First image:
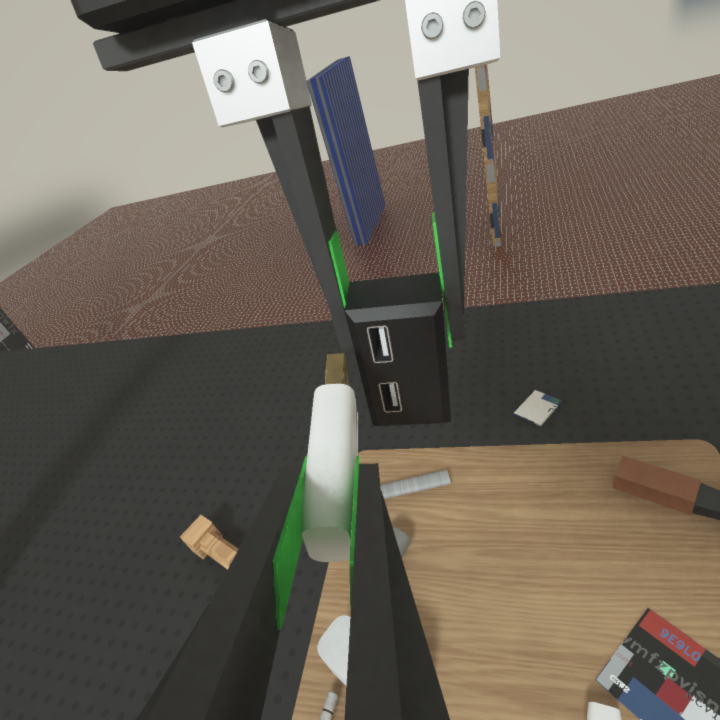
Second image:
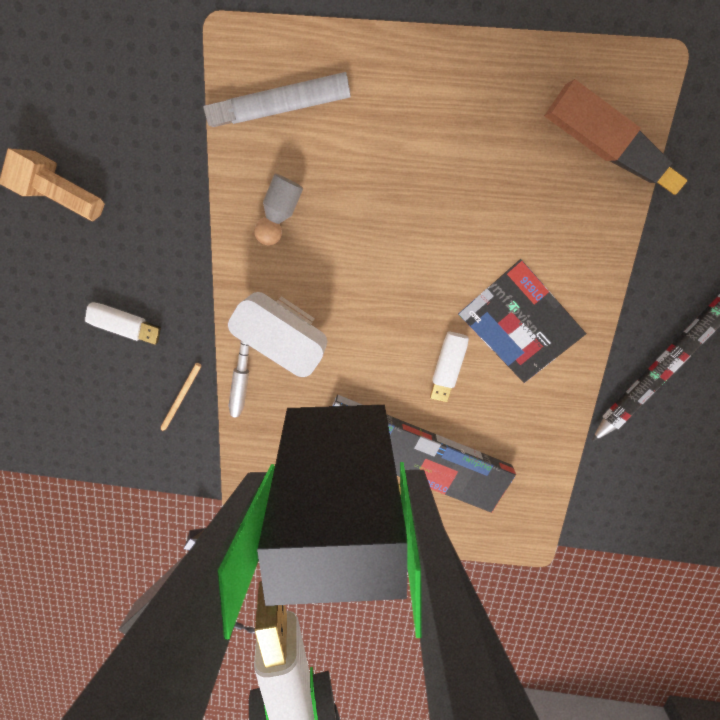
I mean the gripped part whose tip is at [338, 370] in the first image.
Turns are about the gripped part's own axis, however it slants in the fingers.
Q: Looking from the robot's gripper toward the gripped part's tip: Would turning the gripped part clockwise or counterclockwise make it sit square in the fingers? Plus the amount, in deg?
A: 4° clockwise

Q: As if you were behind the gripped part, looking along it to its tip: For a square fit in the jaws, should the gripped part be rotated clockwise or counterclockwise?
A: clockwise

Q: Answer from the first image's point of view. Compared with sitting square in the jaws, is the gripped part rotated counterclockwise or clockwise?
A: counterclockwise

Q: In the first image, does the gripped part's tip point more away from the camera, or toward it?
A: away
